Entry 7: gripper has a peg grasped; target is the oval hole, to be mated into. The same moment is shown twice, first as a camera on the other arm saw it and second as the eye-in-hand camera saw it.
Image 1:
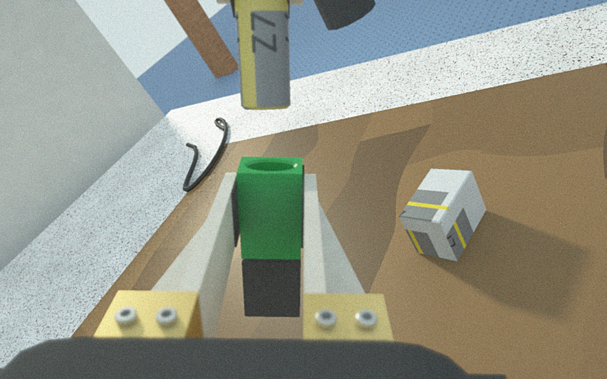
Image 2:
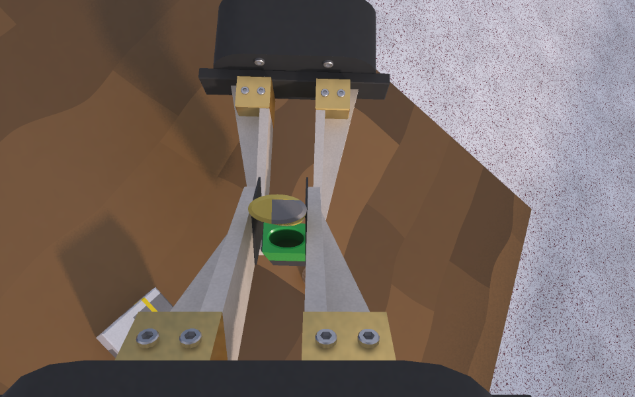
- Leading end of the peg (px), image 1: [265, 108]
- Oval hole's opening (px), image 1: [270, 164]
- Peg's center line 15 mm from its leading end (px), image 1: [263, 58]
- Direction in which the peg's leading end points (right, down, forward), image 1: [0.02, 0.95, 0.30]
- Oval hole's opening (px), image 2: [286, 237]
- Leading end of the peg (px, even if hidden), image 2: [286, 216]
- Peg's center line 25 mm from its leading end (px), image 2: [283, 214]
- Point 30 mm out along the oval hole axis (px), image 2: [282, 226]
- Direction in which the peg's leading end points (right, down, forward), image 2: [-0.04, 0.07, 1.00]
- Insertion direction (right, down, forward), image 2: [-0.01, 0.23, 0.97]
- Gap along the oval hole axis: 21.3 mm
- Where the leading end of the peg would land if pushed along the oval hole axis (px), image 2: [288, 225]
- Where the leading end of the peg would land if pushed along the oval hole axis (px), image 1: [267, 171]
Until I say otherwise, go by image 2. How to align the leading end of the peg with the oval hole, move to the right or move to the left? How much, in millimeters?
0.9 mm left
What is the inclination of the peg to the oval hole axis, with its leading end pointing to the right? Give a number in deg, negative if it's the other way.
-2
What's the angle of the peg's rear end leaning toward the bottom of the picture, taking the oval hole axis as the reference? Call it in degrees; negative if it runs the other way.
+10
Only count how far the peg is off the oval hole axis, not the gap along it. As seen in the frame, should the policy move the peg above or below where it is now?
Below
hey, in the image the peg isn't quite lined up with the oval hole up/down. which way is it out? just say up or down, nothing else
up
